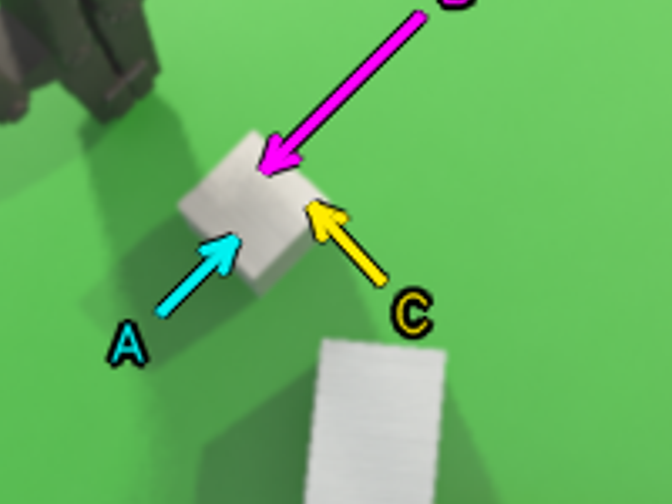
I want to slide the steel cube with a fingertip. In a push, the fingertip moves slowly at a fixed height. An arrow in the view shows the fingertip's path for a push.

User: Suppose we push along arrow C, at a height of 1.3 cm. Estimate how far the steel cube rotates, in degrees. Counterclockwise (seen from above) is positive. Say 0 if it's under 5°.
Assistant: 21
